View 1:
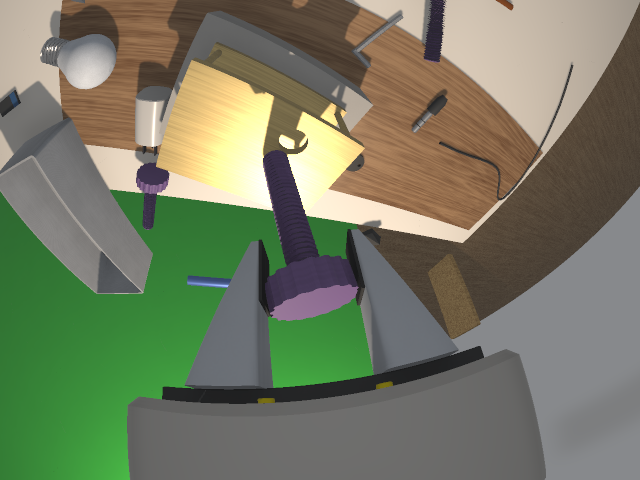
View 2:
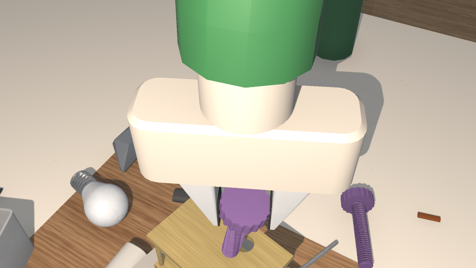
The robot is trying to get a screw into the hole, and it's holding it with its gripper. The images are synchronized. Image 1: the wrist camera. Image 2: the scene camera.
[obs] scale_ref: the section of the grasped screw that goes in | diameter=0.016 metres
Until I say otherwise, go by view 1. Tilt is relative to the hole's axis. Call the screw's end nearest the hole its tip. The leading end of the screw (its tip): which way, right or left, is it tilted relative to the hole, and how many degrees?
Left, 9.3°

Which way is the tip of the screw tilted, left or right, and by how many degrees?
Left, 9.3 degrees

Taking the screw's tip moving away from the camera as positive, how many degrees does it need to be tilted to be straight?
6.2°

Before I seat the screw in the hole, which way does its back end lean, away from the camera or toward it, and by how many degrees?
Away from the camera, by 6.2 degrees.

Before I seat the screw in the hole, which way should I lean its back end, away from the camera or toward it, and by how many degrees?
Toward the camera, by 6.2 degrees.

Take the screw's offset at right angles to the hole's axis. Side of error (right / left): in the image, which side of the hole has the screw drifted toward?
Left

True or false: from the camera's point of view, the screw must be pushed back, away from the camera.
False

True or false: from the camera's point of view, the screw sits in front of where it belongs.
False

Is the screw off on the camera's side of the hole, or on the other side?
the other side
